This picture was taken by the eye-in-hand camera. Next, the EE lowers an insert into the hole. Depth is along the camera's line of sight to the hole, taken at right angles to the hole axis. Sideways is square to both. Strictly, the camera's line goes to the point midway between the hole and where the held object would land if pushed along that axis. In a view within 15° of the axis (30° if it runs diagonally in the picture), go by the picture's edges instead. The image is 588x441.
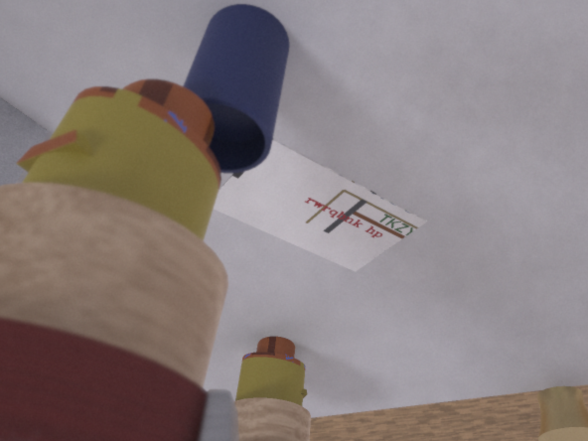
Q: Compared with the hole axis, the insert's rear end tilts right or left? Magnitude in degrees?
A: left, 1°
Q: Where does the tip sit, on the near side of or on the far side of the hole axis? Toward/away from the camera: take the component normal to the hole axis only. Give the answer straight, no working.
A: near side
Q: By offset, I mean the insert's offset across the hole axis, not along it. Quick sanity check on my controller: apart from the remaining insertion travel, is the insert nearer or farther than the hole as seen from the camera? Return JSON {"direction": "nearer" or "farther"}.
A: {"direction": "nearer"}
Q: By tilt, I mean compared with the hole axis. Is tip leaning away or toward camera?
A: toward
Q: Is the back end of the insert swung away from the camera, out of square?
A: Yes
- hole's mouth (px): [219, 139]
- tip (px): [167, 114]
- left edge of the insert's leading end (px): [120, 97]
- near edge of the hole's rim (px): [232, 107]
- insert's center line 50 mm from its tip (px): [85, 298]
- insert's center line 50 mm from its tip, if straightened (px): [93, 290]
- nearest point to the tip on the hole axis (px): [217, 148]
